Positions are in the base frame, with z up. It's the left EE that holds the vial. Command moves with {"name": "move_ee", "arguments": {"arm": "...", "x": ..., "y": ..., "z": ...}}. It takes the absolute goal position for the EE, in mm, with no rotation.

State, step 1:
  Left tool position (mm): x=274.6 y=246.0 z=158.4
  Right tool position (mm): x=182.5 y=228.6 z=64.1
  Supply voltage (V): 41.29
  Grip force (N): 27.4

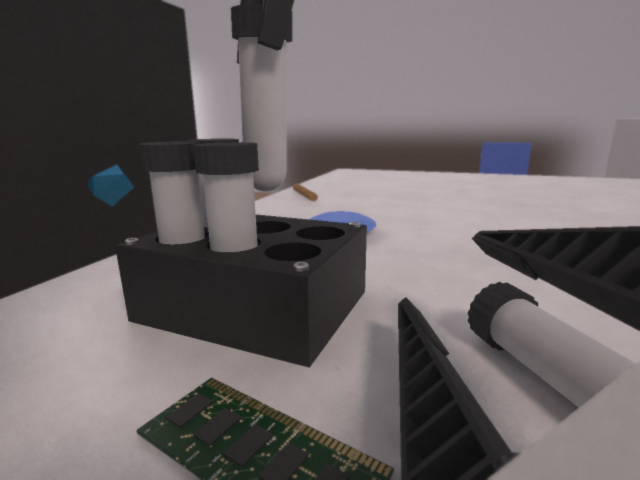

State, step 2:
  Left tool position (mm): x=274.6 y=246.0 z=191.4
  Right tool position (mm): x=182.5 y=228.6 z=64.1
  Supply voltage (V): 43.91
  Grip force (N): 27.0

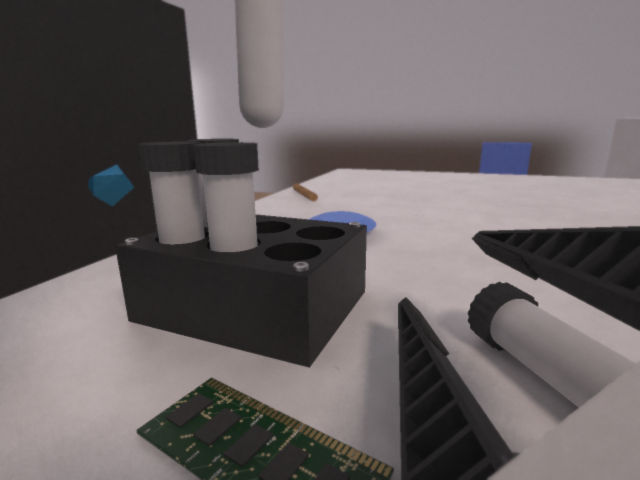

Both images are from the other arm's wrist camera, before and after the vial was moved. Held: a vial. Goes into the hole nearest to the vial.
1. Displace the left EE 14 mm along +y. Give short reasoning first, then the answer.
Now at x=274.6 y=246.0 z=191.4
Move by x=0.0 y=14.0 z=0.0
x: 274.6 + 0.0 = 274.6
y: 246.0 + 14.0 = 260.0
z: 191.4 + 0.0 = 191.4
Answer: {"name": "move_ee", "arguments": {"arm": "left", "x": 274.6, "y": 260.0, "z": 191.4}}

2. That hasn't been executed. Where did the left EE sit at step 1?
x=274.6 y=246.0 z=158.4
